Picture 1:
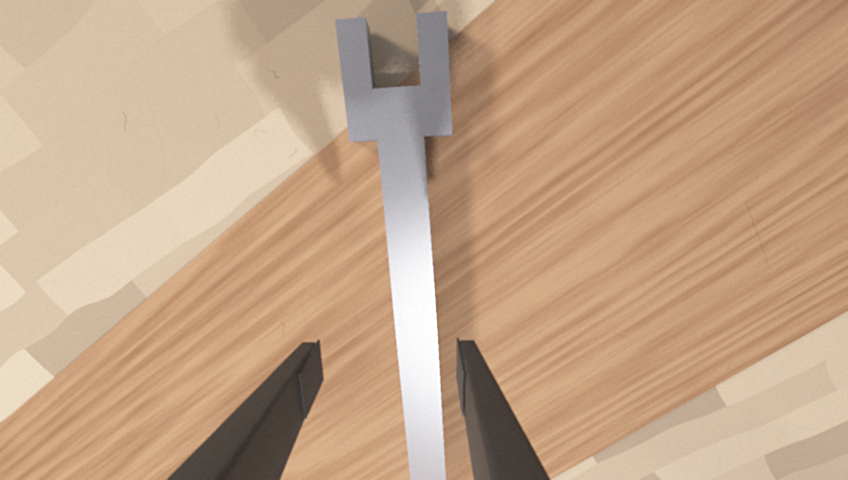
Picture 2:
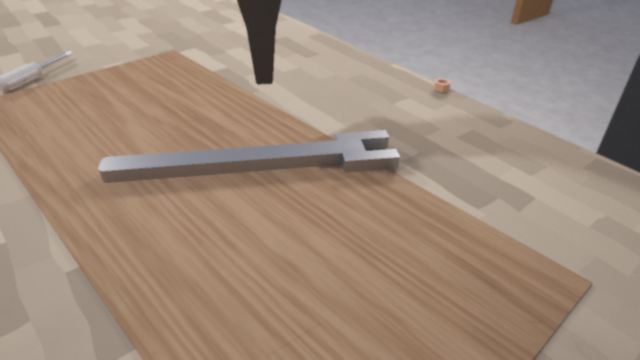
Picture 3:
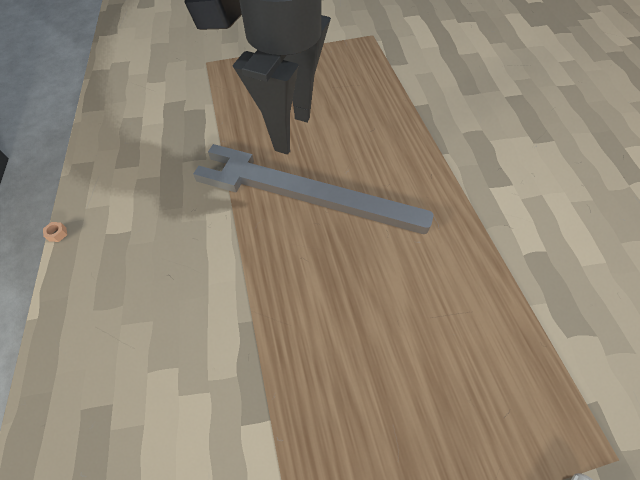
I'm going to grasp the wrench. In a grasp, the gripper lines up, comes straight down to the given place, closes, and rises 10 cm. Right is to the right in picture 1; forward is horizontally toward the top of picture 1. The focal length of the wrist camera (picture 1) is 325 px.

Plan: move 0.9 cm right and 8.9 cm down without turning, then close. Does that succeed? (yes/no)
yes
